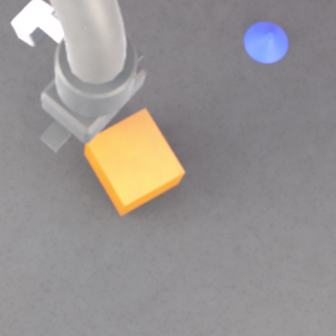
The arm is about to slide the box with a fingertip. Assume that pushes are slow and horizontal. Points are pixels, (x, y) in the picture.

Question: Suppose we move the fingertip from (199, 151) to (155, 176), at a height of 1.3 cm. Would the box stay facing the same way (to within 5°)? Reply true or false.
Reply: false
